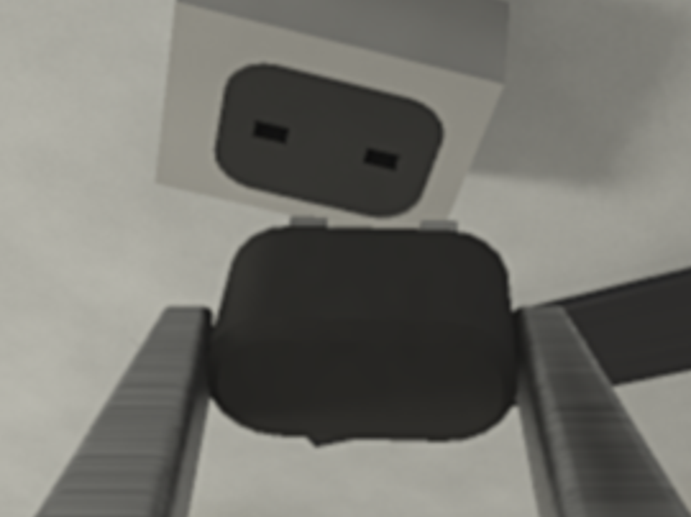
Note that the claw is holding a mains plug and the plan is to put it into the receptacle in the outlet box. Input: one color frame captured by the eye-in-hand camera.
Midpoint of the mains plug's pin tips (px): (374, 227)
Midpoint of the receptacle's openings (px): (326, 145)
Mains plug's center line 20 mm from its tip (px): (368, 291)
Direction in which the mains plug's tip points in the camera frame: [0.05, -0.58, 0.81]
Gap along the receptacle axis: 29.7 mm
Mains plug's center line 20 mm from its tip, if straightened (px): (360, 319)
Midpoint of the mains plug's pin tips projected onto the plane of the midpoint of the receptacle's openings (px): (391, 108)

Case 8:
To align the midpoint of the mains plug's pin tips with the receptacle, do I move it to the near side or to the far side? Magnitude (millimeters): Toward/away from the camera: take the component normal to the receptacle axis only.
12.4 mm to the far side

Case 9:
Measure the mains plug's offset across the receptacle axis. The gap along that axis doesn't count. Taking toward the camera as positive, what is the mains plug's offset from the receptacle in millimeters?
12.4 mm

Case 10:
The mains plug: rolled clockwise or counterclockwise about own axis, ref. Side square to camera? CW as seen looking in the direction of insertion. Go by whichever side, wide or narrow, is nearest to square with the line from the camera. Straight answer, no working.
Counterclockwise

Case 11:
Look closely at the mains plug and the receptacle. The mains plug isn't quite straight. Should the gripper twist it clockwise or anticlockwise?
clockwise

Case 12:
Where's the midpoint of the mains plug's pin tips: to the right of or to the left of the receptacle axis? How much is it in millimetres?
11.0 mm right

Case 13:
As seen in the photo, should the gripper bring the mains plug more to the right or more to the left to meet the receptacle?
It should bring it more to the left.

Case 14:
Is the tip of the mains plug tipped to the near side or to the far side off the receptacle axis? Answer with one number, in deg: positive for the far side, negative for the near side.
18

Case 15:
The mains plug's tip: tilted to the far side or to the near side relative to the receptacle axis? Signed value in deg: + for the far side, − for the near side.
18

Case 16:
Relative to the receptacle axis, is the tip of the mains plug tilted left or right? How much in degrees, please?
1 degree left
